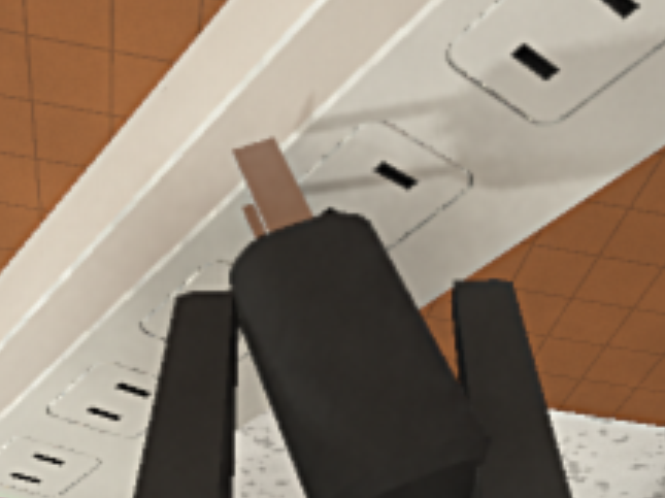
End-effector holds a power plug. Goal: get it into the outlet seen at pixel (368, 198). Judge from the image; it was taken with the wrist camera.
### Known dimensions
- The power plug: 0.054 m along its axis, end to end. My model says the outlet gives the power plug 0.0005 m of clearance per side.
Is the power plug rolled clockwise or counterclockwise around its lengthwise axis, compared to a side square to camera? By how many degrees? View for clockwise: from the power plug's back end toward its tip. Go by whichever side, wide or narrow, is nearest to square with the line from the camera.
11° clockwise
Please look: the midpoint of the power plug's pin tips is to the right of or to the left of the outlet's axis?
Left
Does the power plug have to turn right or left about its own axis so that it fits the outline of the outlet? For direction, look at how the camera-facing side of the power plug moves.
Right
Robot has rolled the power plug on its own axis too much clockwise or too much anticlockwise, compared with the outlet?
anticlockwise
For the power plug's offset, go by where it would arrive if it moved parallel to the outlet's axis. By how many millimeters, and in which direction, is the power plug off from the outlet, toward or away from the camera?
7.1 mm toward the camera
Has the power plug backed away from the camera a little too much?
No
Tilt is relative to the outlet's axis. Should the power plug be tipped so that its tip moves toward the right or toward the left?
Its tip should move toward the right.
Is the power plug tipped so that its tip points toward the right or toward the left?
Its tip points toward the left.
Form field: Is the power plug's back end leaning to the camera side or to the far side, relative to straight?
The back end leans 2° to the far side.
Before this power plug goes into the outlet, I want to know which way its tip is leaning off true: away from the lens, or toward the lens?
Toward the lens
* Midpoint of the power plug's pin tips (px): (256, 174)
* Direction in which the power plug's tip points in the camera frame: [-0.37, -0.73, 0.58]
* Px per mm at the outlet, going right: 6.4
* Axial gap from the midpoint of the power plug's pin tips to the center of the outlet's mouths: 1.5 mm
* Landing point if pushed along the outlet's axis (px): (257, 167)
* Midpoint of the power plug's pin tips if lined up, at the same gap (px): (368, 205)
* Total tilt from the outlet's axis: 21°
